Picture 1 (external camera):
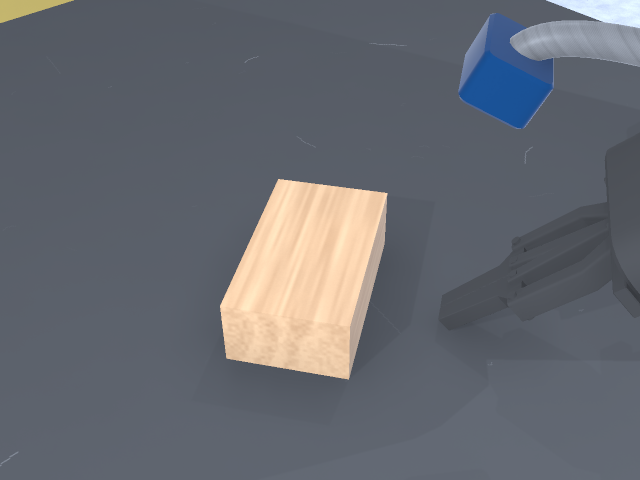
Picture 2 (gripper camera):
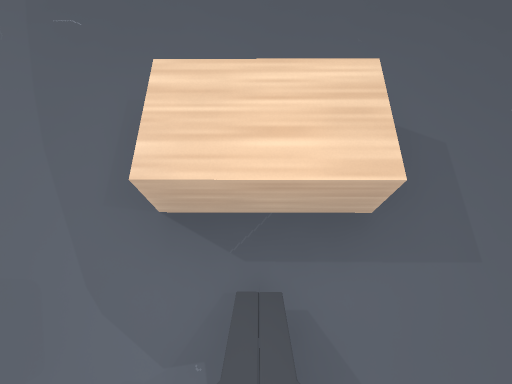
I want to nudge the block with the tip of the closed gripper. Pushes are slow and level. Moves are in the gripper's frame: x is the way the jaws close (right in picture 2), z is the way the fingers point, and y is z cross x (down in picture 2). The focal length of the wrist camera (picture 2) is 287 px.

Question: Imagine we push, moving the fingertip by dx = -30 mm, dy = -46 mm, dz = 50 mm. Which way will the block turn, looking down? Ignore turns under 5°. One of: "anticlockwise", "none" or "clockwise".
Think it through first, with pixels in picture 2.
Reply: The push goes from (259, 300) to (201, 159).
In picture 2, it goes mostly up.
The center of mass is at (265, 138). Projected to the push's height, it's at (265, 151).
The push's line passes left of the center of mass.
Pushing up, left of the center of mass, turns it clockwise.
Answer: clockwise
